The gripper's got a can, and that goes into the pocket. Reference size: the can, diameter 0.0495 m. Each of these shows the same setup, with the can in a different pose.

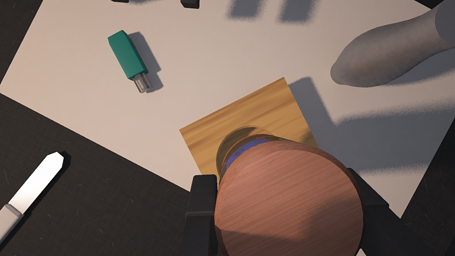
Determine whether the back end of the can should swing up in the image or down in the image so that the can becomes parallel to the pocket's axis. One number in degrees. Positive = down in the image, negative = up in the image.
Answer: 0.0
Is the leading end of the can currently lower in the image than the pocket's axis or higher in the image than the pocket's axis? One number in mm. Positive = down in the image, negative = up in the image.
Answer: -0.7
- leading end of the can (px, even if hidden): [260, 173]
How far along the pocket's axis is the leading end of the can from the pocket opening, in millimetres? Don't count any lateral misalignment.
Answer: Hard to tell when looking along the axis: about 51 to 74 mm. A side view would settle it.

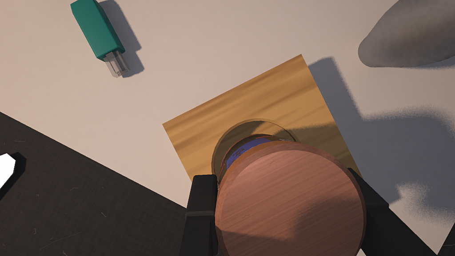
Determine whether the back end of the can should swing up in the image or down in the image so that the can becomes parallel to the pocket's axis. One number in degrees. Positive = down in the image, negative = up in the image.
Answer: 0.0
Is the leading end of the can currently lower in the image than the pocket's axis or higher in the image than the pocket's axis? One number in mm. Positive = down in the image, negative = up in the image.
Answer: 4.0
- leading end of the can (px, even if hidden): [259, 173]
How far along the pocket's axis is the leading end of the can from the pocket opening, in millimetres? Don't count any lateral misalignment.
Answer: Hard to tell when looking along the axis: about 0 to 15 mm. A side view would settle it.
